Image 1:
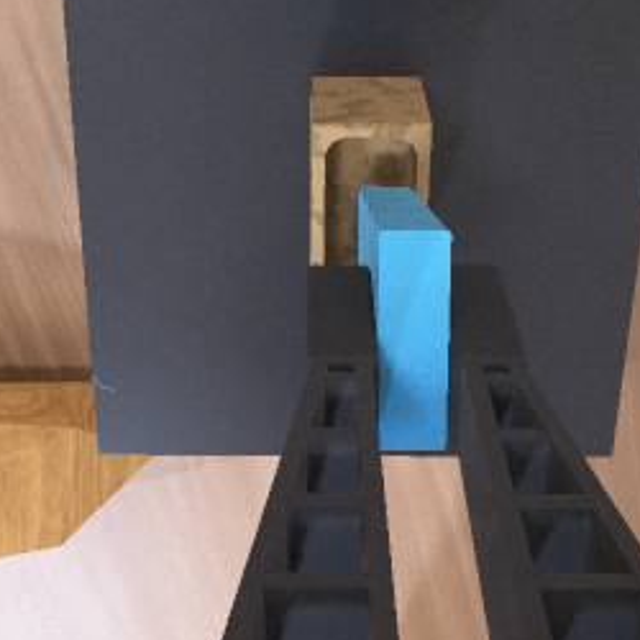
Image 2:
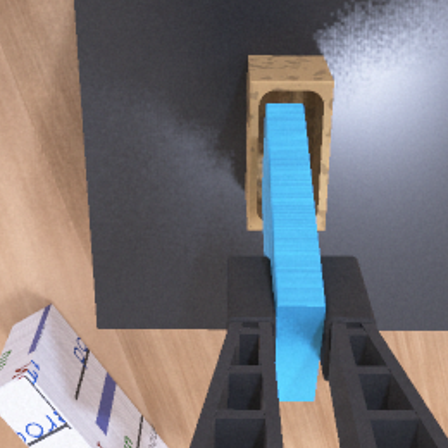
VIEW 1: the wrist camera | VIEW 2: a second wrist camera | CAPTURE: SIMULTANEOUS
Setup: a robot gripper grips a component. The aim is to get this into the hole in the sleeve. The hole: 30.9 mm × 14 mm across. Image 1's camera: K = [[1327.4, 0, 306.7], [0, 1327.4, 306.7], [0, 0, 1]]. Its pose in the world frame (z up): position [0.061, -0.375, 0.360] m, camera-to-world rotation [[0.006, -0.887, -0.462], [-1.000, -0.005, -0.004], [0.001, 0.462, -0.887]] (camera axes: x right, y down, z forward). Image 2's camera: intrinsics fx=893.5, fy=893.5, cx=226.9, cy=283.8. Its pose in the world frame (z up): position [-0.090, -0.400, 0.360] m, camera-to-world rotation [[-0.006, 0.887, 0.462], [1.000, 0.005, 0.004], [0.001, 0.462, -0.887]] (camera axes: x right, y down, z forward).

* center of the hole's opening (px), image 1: (369, 231)
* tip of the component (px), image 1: (383, 267)
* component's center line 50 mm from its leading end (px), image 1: (408, 329)
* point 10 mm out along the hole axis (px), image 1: (371, 259)
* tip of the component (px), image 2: (281, 152)
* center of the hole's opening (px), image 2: (289, 159)
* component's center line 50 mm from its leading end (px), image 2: (294, 325)
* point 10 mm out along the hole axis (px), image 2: (292, 175)
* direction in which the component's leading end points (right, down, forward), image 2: [0.00, -0.71, 0.71]
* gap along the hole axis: 5.5 mm
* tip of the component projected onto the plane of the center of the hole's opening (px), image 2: (280, 144)
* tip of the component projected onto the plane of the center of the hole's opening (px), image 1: (381, 251)
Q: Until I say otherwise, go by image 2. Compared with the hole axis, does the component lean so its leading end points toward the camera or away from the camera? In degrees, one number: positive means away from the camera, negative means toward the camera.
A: -17
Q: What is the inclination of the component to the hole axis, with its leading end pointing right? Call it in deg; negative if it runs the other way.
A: 3
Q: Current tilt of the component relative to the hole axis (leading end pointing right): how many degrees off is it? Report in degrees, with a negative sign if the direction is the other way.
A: 3
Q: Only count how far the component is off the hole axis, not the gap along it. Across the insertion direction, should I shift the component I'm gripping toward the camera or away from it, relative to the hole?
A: I should shift it away from the camera.
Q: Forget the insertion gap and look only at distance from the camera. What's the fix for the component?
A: Move it away from the camera.
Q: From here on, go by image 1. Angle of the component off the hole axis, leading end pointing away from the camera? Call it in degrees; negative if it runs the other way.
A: 17
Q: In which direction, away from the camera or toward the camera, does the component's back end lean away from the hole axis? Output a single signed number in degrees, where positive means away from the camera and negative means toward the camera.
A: -17
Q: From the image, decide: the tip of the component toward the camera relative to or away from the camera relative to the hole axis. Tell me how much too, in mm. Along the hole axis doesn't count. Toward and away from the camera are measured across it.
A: away, 3.7 mm
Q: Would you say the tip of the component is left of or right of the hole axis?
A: right
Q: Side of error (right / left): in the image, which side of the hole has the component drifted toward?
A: Right
